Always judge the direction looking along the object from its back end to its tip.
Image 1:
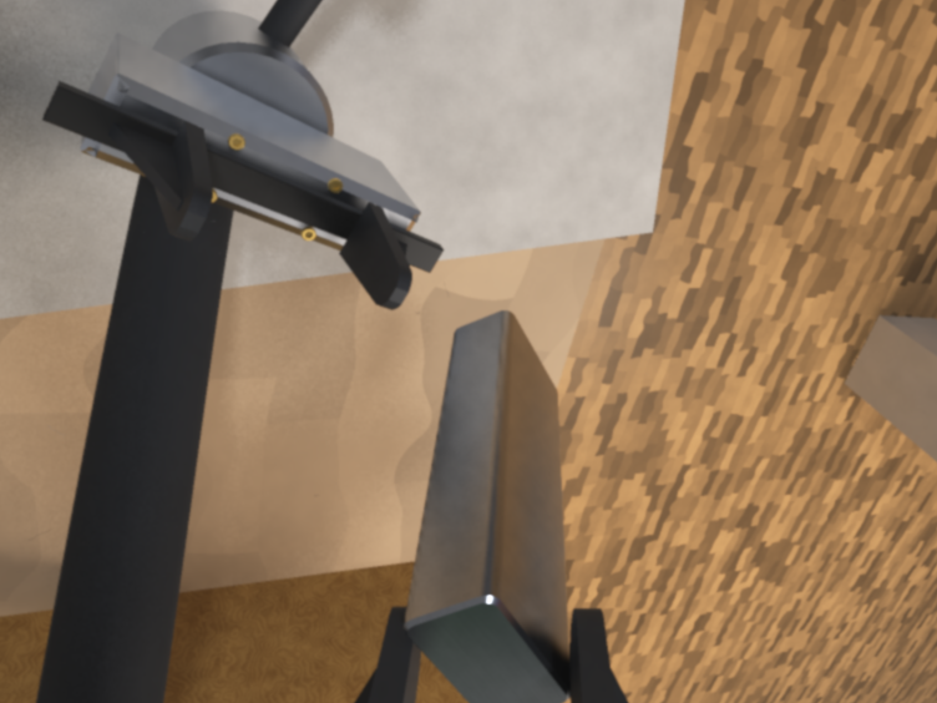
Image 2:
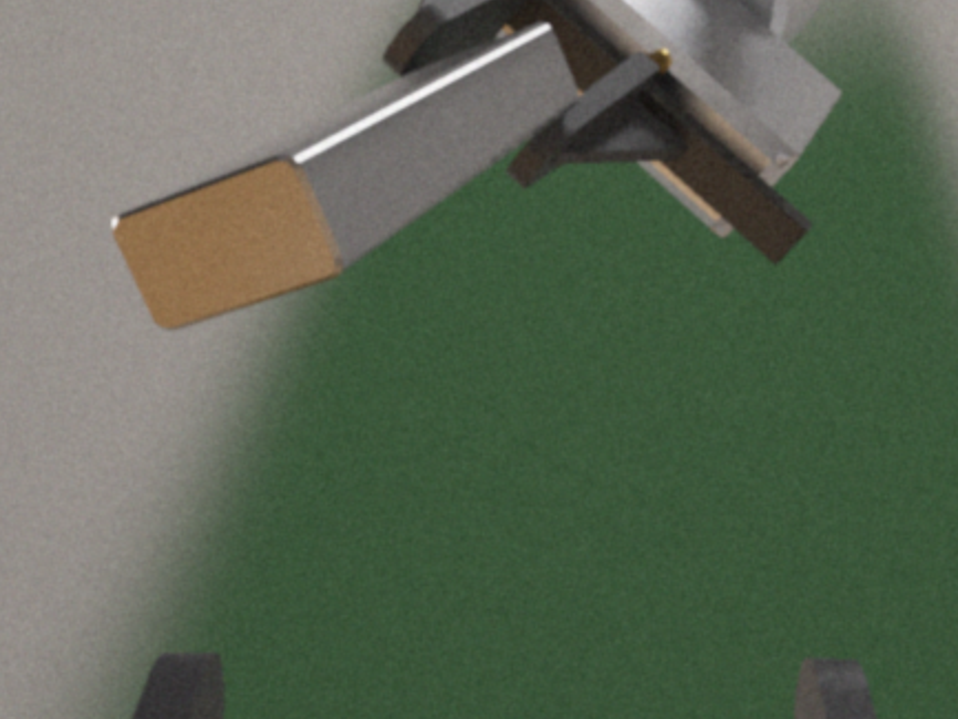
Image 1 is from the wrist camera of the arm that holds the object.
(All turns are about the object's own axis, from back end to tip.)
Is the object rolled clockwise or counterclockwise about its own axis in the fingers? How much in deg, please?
counterclockwise, 28°
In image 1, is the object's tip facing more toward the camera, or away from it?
away
